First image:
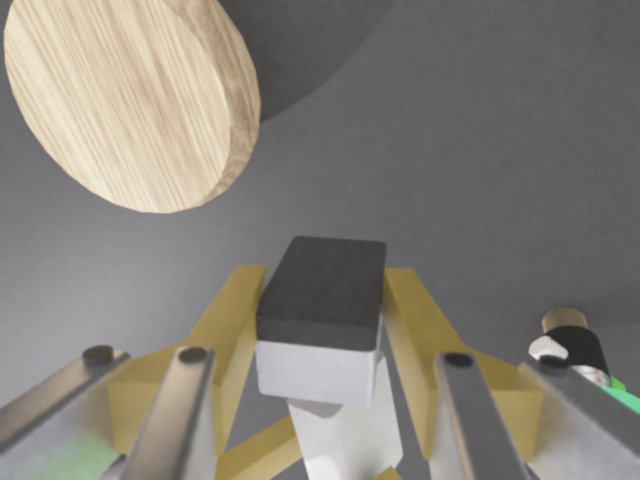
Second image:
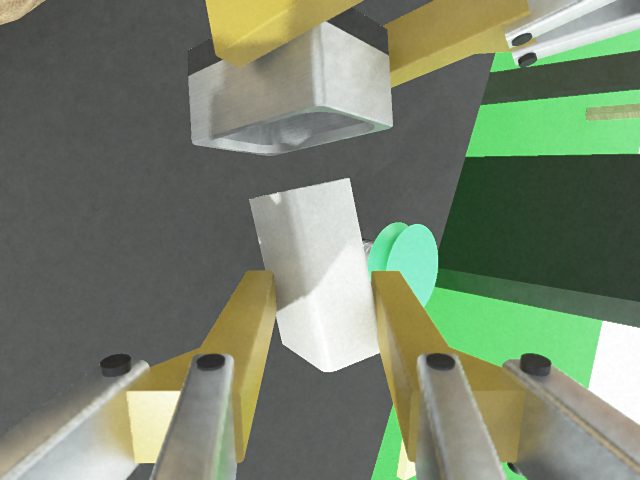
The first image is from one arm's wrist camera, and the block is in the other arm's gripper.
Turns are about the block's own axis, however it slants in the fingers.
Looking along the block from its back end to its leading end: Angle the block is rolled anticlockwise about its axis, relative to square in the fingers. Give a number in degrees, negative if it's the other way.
-25.2

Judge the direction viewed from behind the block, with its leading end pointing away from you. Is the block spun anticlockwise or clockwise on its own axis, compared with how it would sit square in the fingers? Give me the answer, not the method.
clockwise

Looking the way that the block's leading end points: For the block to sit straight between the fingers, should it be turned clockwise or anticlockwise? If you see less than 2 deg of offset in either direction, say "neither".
anticlockwise

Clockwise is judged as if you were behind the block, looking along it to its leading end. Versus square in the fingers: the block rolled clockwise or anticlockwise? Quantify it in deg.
25.2 deg clockwise
